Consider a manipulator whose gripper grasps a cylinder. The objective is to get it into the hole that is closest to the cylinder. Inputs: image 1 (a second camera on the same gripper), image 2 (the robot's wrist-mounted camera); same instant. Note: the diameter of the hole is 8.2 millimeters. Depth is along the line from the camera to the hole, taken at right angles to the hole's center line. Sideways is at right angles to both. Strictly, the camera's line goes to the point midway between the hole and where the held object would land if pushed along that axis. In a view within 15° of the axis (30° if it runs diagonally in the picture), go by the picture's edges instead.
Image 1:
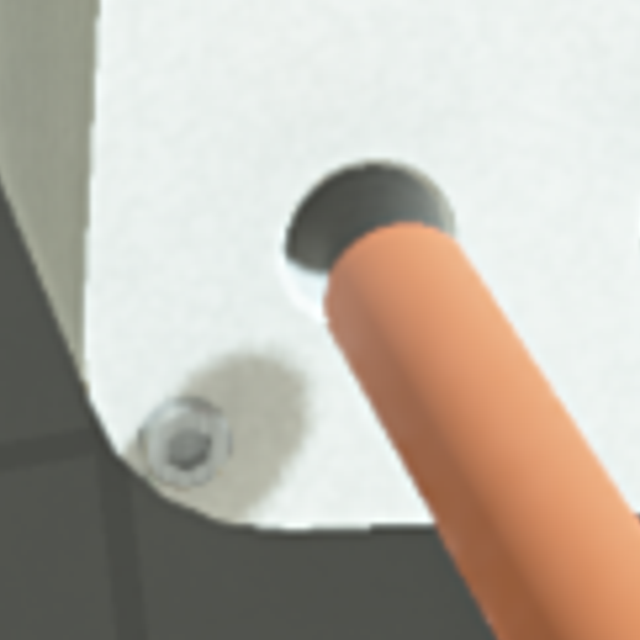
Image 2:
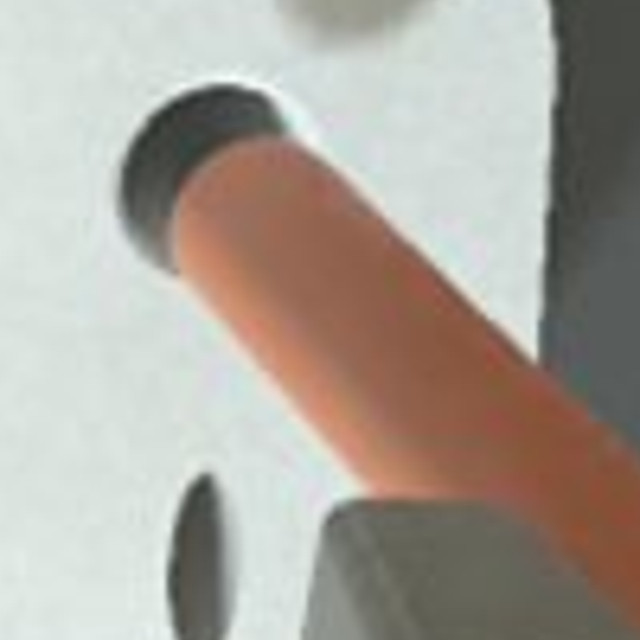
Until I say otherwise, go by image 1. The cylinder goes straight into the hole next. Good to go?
Yes. It's lined up and straight, so guide it straight in.

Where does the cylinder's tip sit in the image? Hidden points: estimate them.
(396, 291)

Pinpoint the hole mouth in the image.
(366, 244)

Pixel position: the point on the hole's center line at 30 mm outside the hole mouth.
(512, 492)

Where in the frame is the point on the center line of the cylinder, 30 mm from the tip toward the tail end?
(551, 551)

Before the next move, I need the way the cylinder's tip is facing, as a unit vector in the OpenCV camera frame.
[-0.03, -0.50, 0.87]

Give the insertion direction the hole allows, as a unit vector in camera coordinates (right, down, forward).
[-0.03, -0.50, 0.87]

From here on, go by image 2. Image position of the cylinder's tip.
(256, 222)

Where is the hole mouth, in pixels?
(218, 179)

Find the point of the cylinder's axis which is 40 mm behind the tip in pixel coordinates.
(539, 520)

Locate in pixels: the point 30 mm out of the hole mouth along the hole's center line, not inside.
(410, 377)

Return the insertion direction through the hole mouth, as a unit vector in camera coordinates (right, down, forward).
[-0.04, -0.35, 0.94]

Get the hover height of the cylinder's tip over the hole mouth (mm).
7 mm

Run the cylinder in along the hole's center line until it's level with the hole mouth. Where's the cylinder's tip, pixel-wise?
(218, 182)

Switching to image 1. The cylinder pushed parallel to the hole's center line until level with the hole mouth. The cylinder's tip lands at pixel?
(366, 241)
